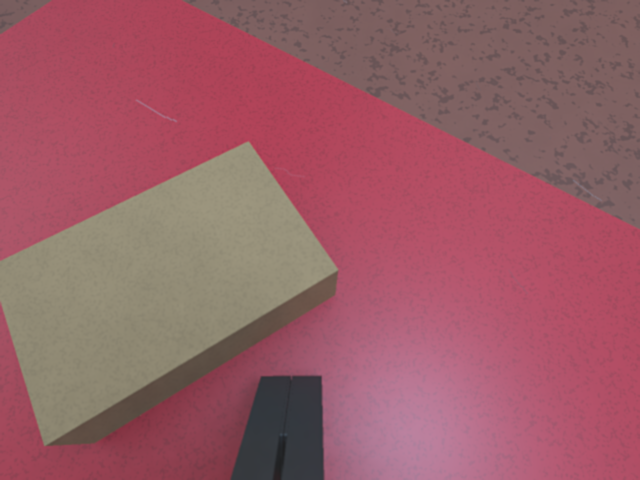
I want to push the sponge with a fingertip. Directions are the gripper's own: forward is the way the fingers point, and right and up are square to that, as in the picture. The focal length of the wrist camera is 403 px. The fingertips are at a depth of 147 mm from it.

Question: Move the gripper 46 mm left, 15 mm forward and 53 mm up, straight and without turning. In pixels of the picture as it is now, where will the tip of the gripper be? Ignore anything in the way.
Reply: (172, 246)

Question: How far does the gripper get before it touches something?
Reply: About 15 mm
